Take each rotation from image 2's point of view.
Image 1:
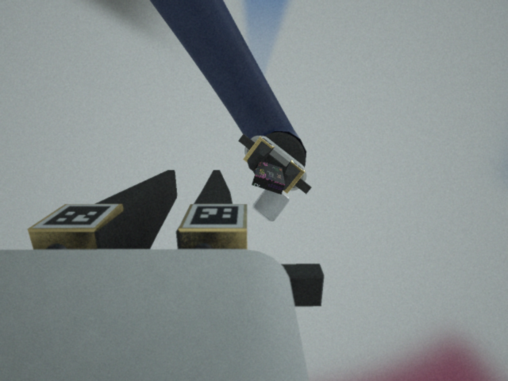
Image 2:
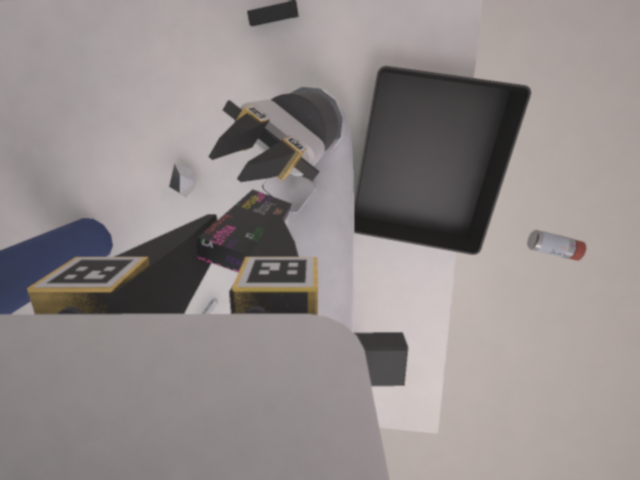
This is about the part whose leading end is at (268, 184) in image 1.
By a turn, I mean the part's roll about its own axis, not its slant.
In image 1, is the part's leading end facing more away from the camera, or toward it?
toward
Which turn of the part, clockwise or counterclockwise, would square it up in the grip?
counterclockwise
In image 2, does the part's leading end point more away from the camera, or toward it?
away
